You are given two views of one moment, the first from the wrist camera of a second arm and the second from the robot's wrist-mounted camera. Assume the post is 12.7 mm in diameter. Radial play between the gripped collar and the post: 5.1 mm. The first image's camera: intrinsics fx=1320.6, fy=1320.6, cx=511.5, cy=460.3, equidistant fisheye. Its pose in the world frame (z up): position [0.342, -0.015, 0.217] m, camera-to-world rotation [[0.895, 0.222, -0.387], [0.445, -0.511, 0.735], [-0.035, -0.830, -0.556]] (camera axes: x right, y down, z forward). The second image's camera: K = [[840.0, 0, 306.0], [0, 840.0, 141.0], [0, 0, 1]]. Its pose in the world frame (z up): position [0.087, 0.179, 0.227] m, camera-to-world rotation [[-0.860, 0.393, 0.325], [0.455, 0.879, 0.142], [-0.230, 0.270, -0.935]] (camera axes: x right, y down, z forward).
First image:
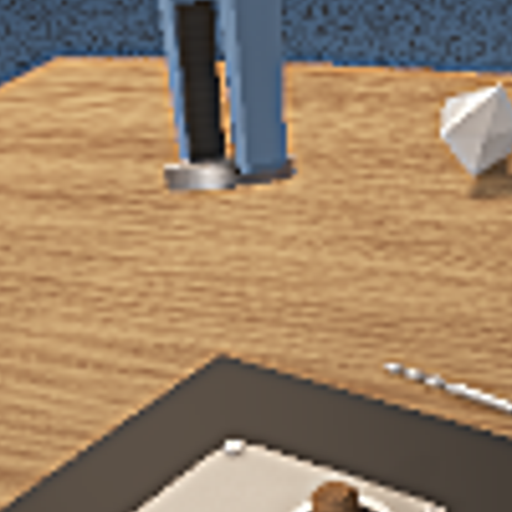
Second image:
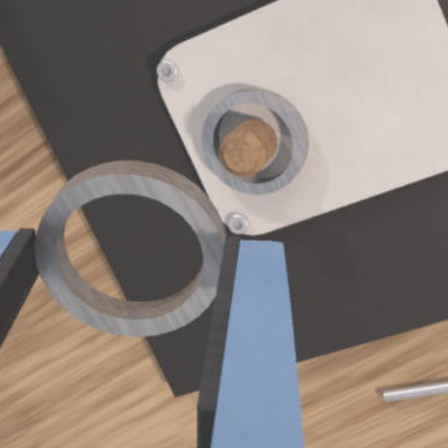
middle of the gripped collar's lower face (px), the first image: (231, 182)
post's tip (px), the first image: (333, 490)
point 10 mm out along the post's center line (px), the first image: (328, 457)
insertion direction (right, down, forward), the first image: [0.04, 0.83, 0.56]
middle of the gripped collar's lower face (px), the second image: (135, 242)
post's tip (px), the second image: (239, 156)
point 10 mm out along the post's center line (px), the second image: (227, 167)
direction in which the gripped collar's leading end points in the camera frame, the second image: [0.00, -0.40, 0.92]
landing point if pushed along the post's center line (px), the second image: (274, 116)
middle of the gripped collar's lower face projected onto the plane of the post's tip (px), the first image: (277, 489)
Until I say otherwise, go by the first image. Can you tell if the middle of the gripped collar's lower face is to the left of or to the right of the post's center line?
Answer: left
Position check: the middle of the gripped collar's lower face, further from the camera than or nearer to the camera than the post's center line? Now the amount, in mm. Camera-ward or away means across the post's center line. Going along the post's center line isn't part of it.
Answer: 4.2 mm further
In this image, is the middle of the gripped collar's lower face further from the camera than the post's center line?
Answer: yes
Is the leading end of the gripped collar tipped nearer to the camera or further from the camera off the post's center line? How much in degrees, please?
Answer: 15° nearer
